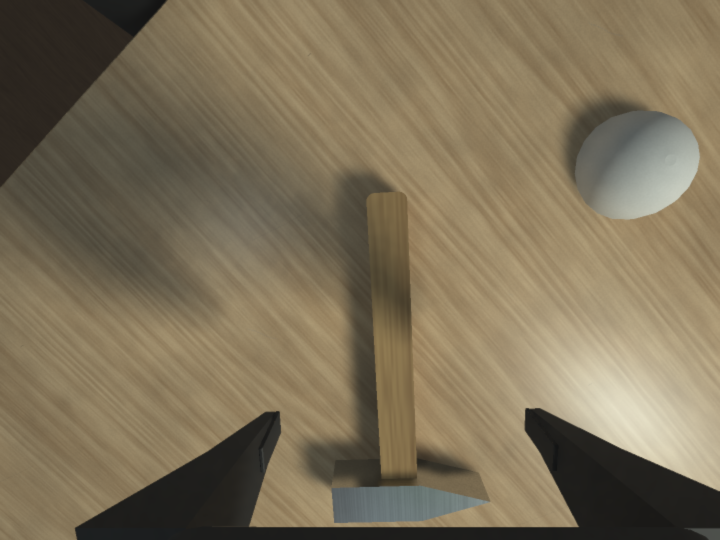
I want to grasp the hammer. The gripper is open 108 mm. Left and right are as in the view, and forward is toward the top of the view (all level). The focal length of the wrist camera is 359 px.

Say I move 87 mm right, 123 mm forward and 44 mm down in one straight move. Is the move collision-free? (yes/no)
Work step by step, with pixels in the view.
Path of the gripper's tip: (400, 420) to (573, 146)
Height above the table: 56 mm to 12 mm
After 118 mm, a finger hits the dome at (652, 194).
Answer: no

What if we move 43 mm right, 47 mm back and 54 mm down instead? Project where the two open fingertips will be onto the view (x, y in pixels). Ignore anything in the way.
(374, 441) and (553, 440)

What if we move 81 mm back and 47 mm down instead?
(304, 497) and (481, 496)
